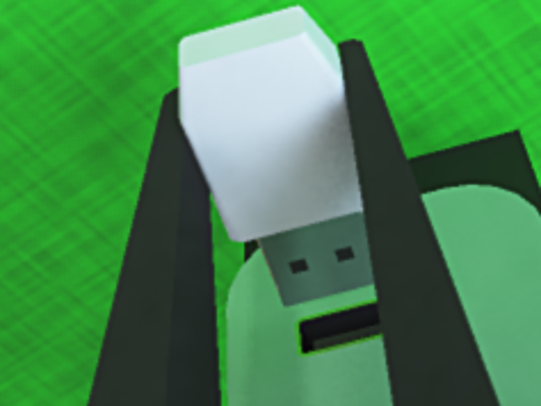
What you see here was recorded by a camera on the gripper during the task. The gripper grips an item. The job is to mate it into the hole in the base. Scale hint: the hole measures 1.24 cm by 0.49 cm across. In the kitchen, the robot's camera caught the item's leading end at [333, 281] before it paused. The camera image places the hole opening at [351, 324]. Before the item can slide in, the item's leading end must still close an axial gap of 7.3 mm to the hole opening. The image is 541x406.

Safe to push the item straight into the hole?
Yes. It's lined up and straight, so guide it straight in.
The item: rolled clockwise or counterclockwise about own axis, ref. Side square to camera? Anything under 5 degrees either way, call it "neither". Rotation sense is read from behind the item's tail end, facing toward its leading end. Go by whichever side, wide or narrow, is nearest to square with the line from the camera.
Clockwise
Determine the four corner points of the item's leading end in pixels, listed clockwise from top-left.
[282, 279], [381, 253], [386, 282], [284, 309]
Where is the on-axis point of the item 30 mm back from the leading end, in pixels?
[256, 76]
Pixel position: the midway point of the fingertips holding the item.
[270, 82]
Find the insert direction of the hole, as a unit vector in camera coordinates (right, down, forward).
[0.28, 0.85, 0.44]
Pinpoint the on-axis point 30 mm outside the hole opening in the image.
[278, 130]
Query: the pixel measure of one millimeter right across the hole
8.6
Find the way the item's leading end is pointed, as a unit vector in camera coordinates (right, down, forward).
[0.28, 0.85, 0.44]
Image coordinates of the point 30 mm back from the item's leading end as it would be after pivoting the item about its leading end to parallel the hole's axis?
[256, 76]
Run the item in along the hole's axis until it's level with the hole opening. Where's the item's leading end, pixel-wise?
[349, 325]
